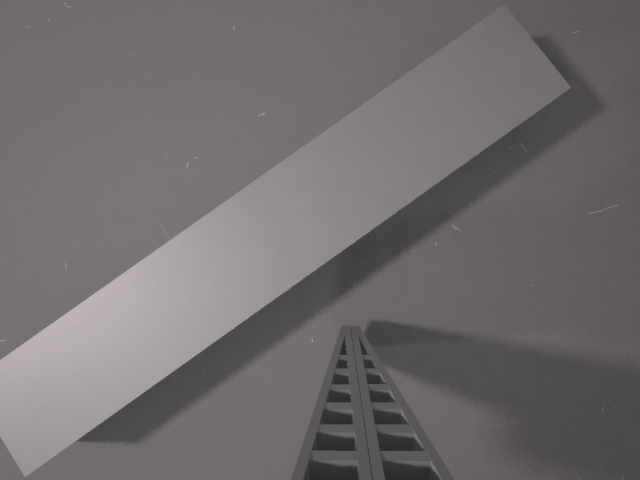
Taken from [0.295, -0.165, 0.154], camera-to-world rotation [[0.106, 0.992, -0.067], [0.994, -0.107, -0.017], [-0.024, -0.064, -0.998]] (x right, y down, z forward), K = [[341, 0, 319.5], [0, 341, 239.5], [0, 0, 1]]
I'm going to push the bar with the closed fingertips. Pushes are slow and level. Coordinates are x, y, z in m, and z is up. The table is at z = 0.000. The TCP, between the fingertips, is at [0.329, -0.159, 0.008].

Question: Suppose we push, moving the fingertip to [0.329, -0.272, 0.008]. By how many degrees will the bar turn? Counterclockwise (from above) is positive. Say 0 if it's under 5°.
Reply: -10

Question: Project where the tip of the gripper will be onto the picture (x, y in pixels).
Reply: [88, 369]

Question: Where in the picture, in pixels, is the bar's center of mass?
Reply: [276, 236]

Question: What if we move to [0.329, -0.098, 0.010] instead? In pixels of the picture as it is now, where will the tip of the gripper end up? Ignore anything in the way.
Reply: [499, 327]

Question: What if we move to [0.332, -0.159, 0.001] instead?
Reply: [350, 344]
